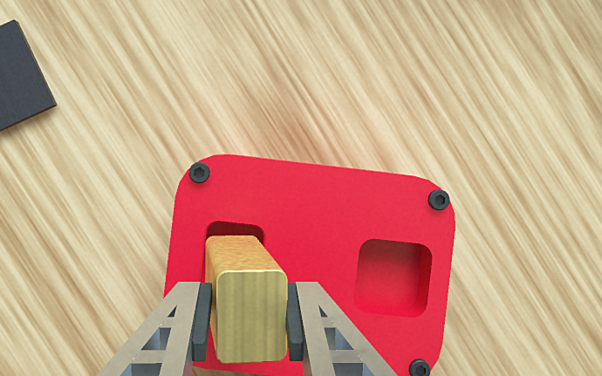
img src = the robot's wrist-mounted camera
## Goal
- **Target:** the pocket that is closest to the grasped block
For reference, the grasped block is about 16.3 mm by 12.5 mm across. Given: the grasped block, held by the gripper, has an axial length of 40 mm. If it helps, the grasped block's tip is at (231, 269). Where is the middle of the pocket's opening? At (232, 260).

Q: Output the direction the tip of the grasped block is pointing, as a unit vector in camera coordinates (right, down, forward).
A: [-0.14, -0.02, 0.99]
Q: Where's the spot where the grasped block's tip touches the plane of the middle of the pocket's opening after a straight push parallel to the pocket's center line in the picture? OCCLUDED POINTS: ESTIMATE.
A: (231, 259)
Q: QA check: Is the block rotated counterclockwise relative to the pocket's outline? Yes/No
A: Yes
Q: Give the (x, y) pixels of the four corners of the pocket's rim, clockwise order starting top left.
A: (207, 221), (265, 227), (256, 300), (199, 294)
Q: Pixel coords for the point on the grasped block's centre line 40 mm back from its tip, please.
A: (251, 316)
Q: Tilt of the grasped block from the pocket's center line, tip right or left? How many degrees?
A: Left, 5°
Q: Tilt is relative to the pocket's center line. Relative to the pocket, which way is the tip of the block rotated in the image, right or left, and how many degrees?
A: Left, 5 degrees
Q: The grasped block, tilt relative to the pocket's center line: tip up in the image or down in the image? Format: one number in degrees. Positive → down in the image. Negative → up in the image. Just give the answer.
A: -1
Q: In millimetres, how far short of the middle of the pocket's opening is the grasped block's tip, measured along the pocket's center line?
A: Unclear from nearly end-on: probably 12 to 30 mm. A look from the side would settle it.
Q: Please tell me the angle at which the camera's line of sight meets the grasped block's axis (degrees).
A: 13°
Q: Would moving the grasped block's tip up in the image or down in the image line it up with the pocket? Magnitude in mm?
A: Down, 0.3 mm
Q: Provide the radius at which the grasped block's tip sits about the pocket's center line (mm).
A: 0.3 mm
